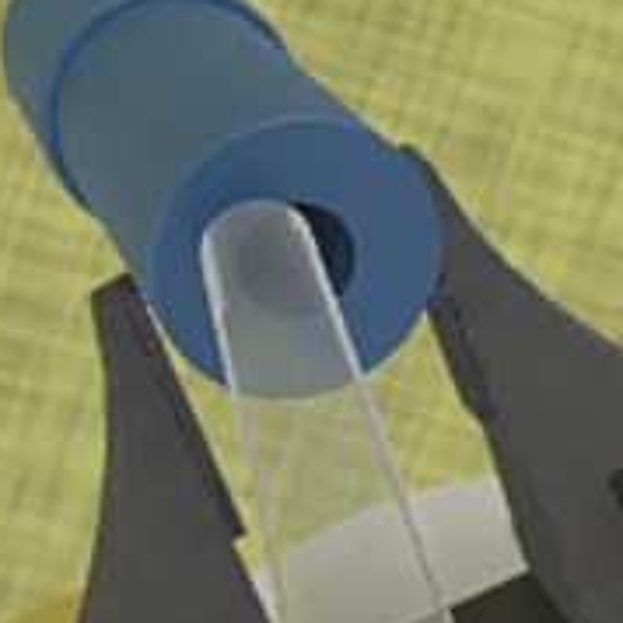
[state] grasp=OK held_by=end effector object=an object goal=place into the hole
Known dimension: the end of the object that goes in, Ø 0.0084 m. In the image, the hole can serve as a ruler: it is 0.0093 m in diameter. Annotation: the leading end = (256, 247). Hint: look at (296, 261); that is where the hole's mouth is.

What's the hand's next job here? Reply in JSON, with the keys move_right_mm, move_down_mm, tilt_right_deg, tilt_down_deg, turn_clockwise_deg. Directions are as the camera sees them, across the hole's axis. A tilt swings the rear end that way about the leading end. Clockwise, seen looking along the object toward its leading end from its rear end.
{"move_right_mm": 3.9, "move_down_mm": 2.2, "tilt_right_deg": 8, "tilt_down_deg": -5, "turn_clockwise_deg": 0}

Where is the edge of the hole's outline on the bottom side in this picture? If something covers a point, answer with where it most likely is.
(294, 318)

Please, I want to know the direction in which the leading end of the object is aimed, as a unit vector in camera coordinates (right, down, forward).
[0.00, -0.36, 0.93]

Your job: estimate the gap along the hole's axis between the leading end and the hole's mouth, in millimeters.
3 mm

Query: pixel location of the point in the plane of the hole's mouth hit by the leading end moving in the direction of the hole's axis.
(247, 235)

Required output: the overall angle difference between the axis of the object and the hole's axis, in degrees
9.0°
